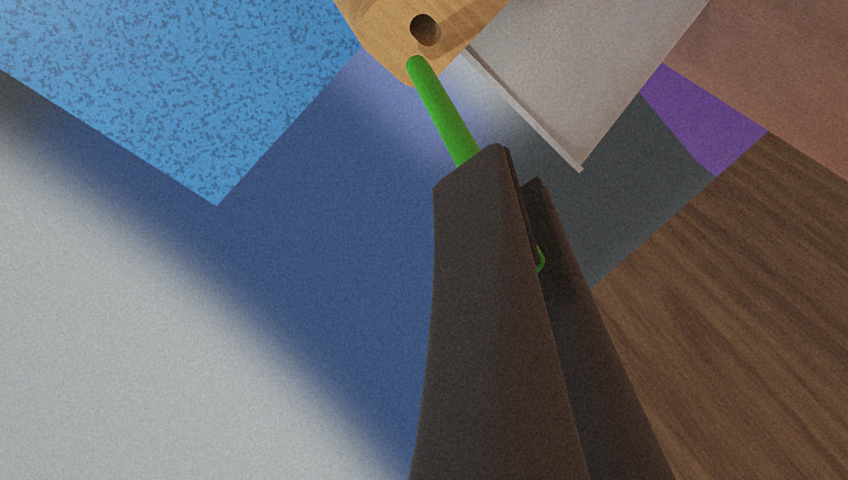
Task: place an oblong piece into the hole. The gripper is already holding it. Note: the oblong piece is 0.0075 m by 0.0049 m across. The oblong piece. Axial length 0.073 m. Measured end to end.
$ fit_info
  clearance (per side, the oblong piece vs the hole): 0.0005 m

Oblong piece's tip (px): (419, 69)
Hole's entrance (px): (425, 30)
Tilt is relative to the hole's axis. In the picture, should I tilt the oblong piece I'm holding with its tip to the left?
Yes
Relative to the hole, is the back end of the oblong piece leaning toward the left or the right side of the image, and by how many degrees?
Toward the left side, 3.9 degrees
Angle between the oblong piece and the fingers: 11.6 deg
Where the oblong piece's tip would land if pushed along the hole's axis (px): (410, 57)
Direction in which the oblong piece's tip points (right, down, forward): [-0.22, -0.57, 0.79]
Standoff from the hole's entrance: 7 mm
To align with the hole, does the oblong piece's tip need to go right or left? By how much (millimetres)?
Right, 4 mm
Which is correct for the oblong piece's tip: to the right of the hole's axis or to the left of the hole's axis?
Left
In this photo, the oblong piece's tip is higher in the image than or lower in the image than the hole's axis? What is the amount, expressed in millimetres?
Lower, 6 mm
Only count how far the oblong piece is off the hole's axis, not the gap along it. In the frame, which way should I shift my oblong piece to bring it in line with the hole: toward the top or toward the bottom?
top
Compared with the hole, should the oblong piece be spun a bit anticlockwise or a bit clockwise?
anticlockwise
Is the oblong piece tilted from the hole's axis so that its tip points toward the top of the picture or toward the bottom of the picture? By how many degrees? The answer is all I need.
Up, 0.7 deg
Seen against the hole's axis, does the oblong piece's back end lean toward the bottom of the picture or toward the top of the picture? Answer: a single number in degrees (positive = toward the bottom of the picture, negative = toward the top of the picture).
+0.7
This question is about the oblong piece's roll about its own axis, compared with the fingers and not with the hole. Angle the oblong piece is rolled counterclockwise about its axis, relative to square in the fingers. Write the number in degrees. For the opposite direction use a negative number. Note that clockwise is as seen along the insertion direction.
-7.6
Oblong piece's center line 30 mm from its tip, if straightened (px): (462, 125)
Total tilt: 4.0 deg
